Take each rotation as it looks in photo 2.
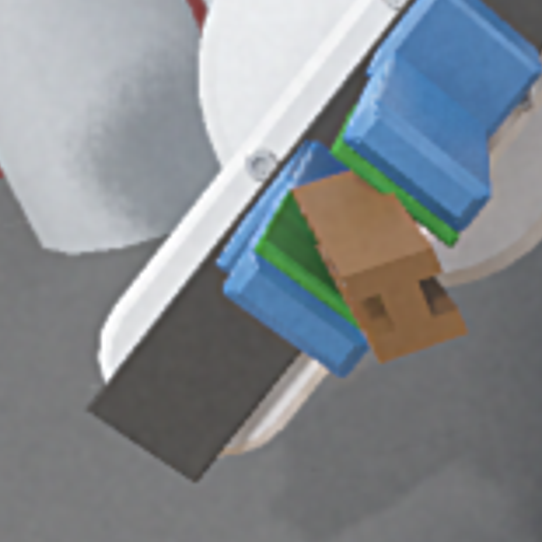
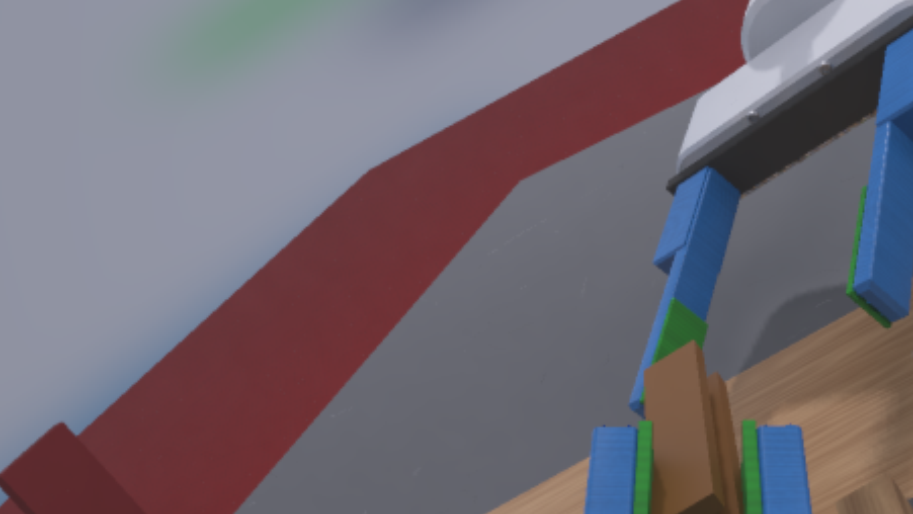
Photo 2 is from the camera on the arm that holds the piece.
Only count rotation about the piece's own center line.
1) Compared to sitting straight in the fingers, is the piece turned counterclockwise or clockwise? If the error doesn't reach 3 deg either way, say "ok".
counterclockwise
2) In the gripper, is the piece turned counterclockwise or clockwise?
counterclockwise
